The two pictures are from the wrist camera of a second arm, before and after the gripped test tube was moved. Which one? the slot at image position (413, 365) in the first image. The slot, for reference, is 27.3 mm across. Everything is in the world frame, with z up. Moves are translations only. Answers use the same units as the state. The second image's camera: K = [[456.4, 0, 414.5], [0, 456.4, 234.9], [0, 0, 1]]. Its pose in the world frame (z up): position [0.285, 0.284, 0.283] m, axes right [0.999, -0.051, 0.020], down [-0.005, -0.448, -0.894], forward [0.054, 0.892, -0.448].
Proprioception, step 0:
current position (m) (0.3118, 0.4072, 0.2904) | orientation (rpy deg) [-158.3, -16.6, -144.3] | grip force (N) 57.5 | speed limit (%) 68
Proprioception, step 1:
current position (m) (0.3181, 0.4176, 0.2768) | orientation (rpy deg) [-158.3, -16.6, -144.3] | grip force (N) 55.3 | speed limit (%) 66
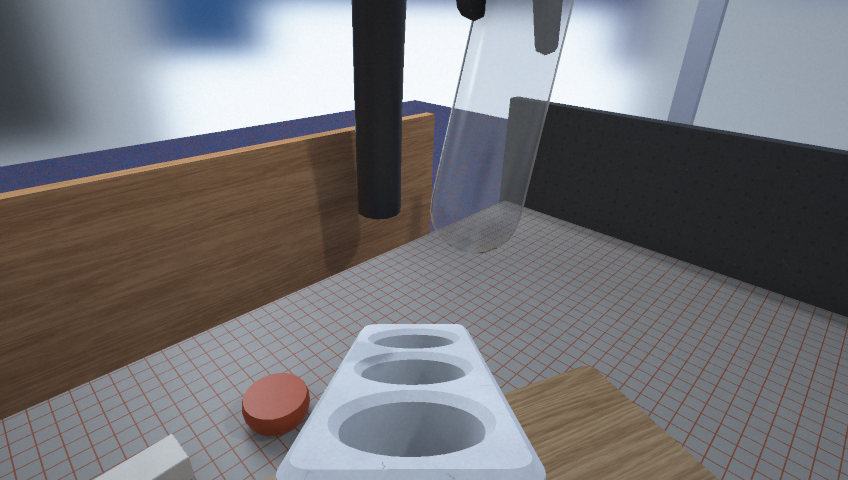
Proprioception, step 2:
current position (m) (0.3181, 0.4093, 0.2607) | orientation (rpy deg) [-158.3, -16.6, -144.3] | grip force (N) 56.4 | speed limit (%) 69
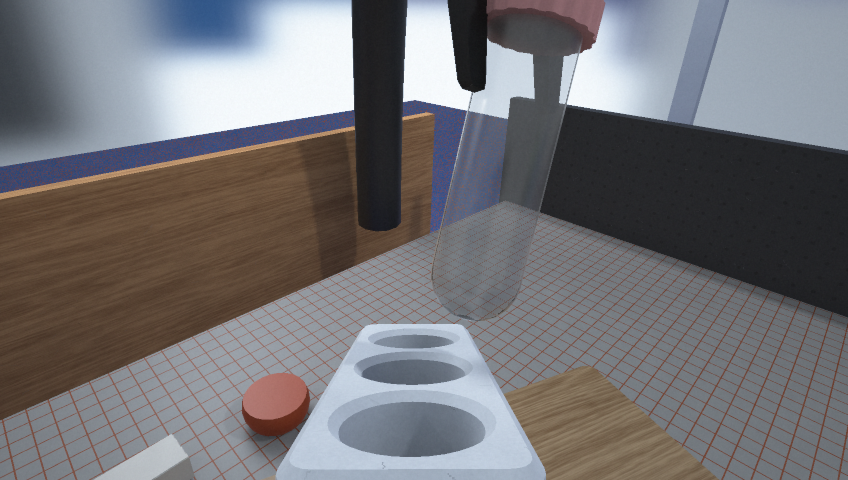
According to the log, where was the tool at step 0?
(0.3118, 0.4072, 0.2904)
